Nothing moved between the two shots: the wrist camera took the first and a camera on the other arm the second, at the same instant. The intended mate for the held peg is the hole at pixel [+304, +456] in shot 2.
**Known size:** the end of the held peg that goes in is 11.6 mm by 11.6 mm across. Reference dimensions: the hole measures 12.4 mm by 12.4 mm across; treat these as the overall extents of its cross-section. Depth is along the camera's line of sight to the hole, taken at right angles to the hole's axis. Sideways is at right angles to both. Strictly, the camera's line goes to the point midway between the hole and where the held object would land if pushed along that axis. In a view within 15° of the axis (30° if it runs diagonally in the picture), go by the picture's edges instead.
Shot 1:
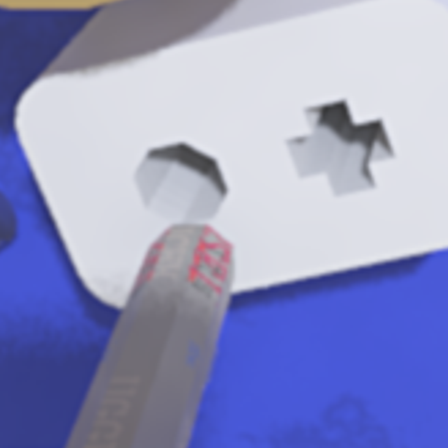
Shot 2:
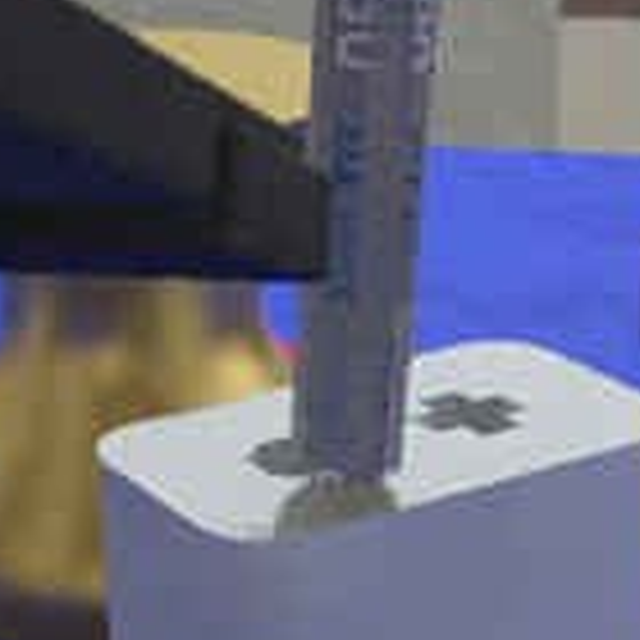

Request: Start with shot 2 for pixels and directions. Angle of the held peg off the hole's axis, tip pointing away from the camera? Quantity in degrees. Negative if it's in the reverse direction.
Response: -3

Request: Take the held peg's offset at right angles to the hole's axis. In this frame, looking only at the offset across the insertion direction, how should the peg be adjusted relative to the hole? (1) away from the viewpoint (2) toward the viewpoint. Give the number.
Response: 1

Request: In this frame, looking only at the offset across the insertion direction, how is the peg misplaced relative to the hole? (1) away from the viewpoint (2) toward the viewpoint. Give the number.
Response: 2

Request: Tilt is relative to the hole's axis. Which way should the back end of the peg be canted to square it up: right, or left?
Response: It should be canted left.

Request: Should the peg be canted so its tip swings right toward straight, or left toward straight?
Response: Right
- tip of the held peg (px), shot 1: (192, 261)
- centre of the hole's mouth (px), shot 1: (181, 184)
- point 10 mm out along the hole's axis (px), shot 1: (160, 221)
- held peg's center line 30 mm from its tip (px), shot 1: (148, 388)
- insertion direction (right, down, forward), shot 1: [0.05, -0.37, 0.93]
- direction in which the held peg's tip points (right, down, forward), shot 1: [-0.04, -0.34, 0.94]
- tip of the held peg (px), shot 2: (345, 464)
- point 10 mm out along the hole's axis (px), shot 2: (302, 373)
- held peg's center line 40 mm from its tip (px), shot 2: (370, 97)
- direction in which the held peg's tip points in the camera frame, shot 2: [-0.08, 0.93, 0.37]
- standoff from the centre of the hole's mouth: 3.0 mm
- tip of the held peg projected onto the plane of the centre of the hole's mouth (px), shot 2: (345, 489)
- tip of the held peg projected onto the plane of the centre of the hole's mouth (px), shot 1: (197, 250)
